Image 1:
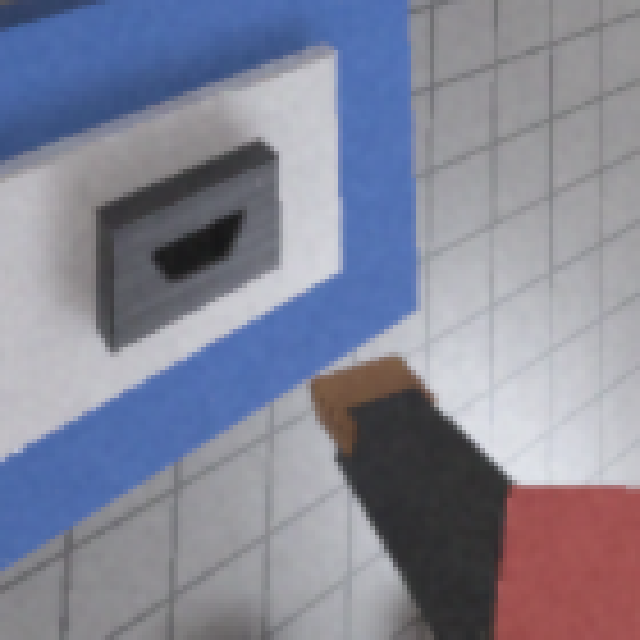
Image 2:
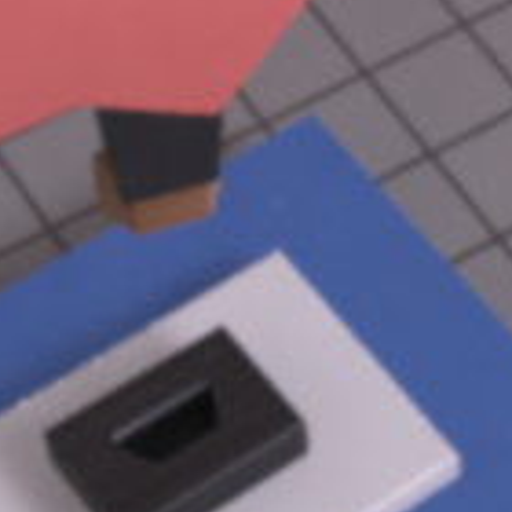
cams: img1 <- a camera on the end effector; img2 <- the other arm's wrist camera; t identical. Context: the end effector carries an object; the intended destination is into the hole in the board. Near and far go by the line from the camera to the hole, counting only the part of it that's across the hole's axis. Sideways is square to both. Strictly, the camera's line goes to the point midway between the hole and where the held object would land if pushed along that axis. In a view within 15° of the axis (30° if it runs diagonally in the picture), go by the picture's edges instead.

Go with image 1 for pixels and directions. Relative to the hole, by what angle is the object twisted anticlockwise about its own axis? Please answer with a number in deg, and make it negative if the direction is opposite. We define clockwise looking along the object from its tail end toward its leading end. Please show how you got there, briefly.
Across its leading end, its midline runs from (344, 407) to (354, 365)
Matched to the hole, that would run from (349, 405) to (349, 367)
So it's rolled about 17° clockwise
Answer: -17
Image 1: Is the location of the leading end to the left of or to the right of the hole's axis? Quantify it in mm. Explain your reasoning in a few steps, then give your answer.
Leading end at (349, 386), hole at (201, 249)
Gap along the axis ≈ 42.2 mm
Pushed straight in, it lands at (220, 239)
Its miss has a component of 21.1 px to the right
Scale that way ≈ 7.94 px/mm
Offset = 21.1 / 7.94 = 2.7 mm
Answer: right, 2.7 mm
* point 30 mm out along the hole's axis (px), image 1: (284, 349)
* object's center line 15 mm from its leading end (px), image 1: (412, 467)
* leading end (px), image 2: (165, 208)
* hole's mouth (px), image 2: (175, 425)
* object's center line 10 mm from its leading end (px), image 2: (161, 155)
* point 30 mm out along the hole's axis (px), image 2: (152, 287)
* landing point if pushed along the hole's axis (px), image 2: (195, 412)
